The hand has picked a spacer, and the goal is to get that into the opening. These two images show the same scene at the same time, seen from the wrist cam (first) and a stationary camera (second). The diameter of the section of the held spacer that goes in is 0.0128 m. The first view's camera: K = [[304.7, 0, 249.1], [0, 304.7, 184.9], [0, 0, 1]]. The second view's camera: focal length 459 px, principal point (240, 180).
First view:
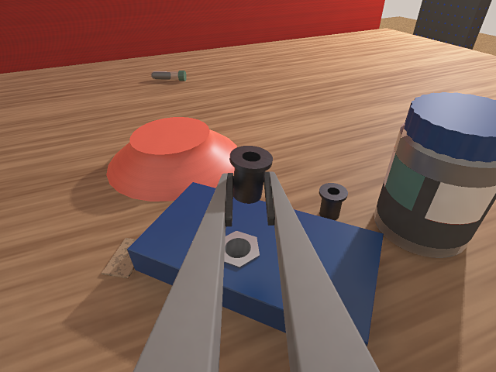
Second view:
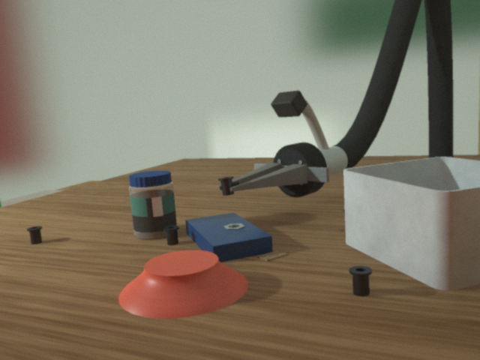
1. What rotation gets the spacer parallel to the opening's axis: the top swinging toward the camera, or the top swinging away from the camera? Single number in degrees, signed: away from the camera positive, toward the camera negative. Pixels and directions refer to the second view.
-5

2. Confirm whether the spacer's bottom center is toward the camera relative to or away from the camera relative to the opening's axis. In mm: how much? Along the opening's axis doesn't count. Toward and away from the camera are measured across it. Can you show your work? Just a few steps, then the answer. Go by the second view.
The second view: bottom at (228, 194), opening at (234, 226)
The first view: bottom at (247, 194), opening at (237, 247)
Let g be the gap along the axis, d the offset away from the second view's camera, and s the offset to the right in the second view
s ≈ -3.7 mm
In the second view it looks 35.0 mm out along the axis: 0.96 g + 0.27 d = 35.0
In the first view it looks 22.6 mm out along the axis: 0.66 g - 0.55 d - 0.52 s = 22.6
Solving: g = 35.2 mm, d = 4.6 mm
So: Away, 4.6 mm

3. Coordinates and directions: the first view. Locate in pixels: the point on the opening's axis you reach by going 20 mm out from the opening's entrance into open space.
(235, 219)

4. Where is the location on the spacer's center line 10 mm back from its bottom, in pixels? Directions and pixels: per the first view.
(249, 175)

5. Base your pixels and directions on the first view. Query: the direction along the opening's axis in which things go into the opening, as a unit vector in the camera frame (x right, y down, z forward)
[0.02, 0.79, 0.61]

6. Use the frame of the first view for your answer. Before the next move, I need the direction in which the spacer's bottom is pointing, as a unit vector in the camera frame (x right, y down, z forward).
[-0.09, 0.79, 0.60]

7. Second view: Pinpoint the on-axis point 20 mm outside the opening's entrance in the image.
(232, 208)

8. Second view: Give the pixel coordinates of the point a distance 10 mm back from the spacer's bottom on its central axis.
(227, 185)

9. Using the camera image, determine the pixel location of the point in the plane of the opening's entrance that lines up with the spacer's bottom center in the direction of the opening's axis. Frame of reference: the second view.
(230, 225)

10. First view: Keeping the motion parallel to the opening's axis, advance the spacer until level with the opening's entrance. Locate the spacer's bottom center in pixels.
(249, 247)

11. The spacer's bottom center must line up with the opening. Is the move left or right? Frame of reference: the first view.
Left

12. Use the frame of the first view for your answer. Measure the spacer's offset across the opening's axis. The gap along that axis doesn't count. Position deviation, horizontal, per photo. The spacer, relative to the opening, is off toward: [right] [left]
Right
